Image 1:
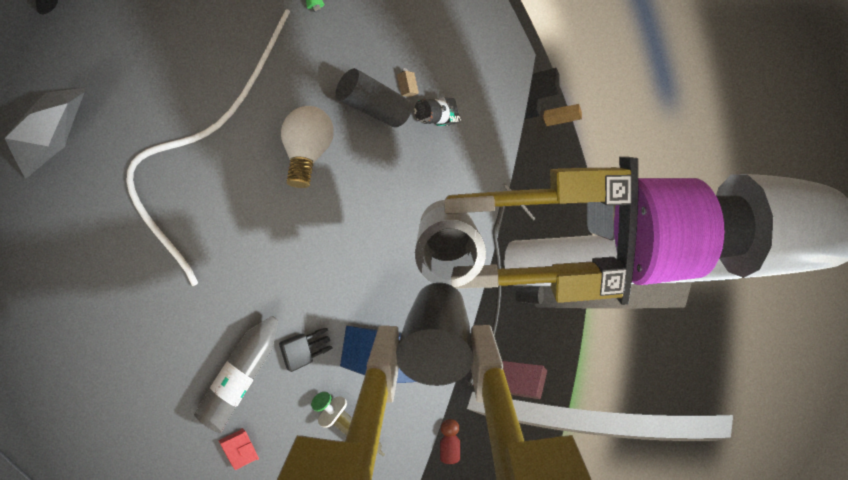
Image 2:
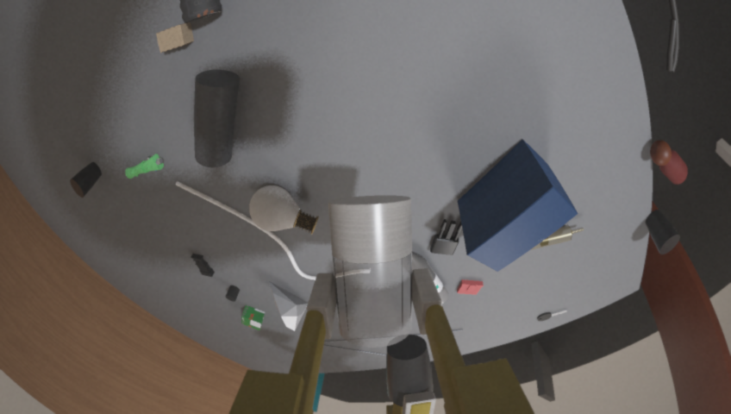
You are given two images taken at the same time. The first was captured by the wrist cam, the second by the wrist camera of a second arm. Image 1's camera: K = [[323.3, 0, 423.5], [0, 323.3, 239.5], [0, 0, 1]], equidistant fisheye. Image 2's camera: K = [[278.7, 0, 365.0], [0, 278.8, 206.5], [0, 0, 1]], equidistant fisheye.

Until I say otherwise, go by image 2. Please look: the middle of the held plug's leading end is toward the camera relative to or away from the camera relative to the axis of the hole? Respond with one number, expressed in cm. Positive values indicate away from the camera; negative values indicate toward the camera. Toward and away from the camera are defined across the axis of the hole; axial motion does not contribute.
0.89
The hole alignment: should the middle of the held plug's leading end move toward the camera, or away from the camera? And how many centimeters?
toward, 0.89 cm
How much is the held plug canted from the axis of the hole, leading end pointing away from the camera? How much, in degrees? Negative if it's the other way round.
-5
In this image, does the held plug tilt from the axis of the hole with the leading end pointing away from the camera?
no
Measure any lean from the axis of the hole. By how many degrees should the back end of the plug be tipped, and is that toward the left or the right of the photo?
5°, toward the left.
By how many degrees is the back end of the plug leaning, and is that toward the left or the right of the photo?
5°, toward the right.
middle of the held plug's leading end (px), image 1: (439, 303)
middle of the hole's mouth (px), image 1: (450, 254)
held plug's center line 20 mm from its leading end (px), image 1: (437, 327)
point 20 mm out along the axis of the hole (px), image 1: (452, 268)
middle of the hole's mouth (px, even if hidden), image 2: (375, 326)
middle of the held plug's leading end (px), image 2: (406, 346)
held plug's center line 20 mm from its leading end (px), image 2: (408, 369)
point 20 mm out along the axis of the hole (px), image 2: (376, 355)
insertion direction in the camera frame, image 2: [-0.05, -0.99, -0.13]
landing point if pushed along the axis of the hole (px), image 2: (407, 317)
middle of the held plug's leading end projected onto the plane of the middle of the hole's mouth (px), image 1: (439, 286)
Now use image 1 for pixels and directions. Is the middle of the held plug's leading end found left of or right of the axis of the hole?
left
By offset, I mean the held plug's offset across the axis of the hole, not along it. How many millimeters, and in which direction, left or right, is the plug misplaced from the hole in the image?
7.5 mm, left
